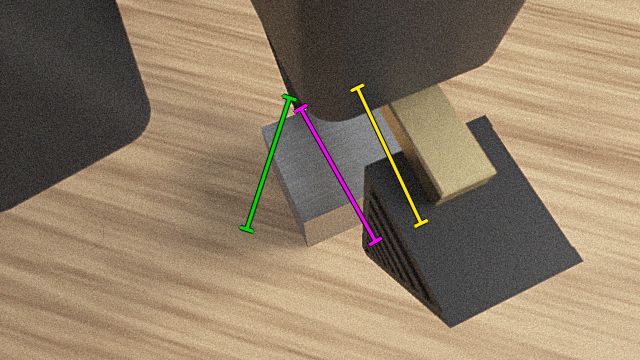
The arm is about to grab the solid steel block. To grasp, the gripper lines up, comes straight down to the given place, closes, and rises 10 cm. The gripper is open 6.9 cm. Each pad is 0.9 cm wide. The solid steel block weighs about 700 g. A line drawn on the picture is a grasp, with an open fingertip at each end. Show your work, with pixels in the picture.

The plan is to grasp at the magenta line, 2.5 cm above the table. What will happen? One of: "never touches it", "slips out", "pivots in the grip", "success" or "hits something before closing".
Open fingertips: (300, 108) and (375, 241)
Way in: clear.
The fingers overlap it by 2.1 cm from their tips.
Width at the pads: 4.2 cm
Once gripped, the pads press on it head-on.
Weight: about 700 g
Center of mass: (335, 171), 0.1 cm horizontally from the middle of where it's gripped
The pads can hold that.
Answer: success
